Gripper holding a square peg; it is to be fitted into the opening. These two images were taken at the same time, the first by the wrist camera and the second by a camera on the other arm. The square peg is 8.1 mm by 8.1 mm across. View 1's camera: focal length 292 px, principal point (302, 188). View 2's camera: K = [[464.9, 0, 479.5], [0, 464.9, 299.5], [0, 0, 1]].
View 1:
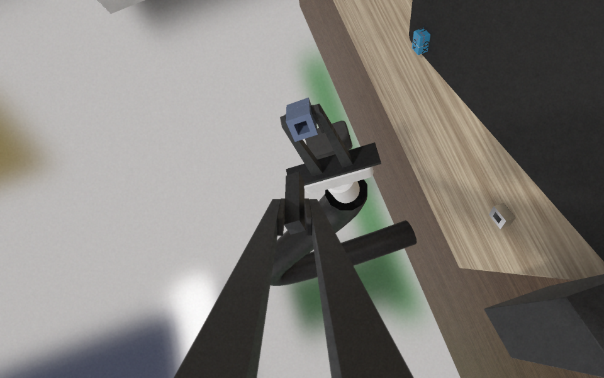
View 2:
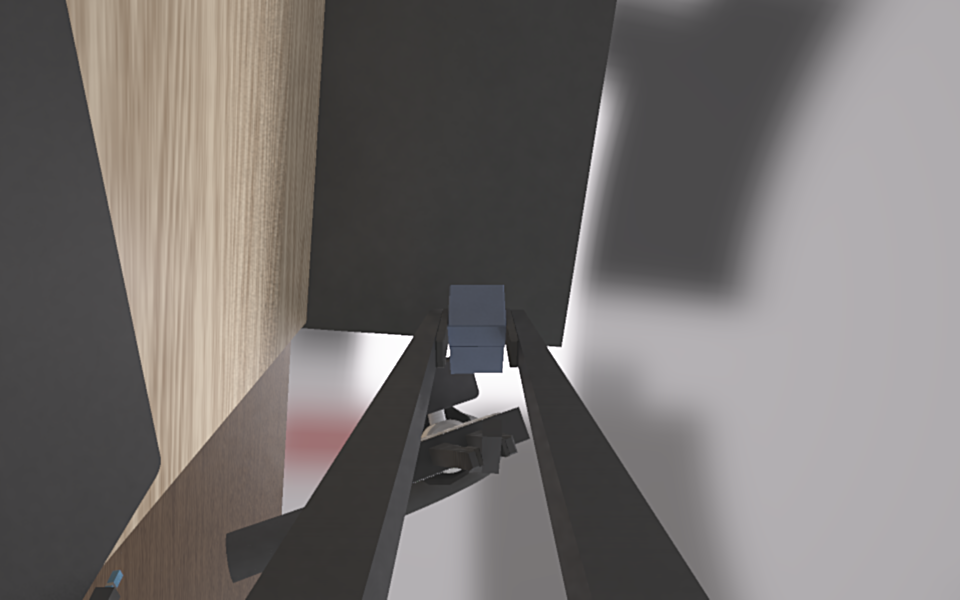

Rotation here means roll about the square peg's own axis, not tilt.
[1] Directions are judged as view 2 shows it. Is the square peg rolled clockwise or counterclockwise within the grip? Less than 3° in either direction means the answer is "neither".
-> Clockwise
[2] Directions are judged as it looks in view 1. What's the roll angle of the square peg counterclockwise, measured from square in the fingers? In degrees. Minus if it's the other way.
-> 23.2
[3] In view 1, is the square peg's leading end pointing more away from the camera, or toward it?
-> Away
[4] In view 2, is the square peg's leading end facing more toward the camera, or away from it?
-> Toward
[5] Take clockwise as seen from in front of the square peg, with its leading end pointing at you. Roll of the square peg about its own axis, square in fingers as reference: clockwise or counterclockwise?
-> Clockwise
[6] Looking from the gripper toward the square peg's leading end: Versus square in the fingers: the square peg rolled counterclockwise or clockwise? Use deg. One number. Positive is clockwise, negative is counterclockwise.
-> -23.2
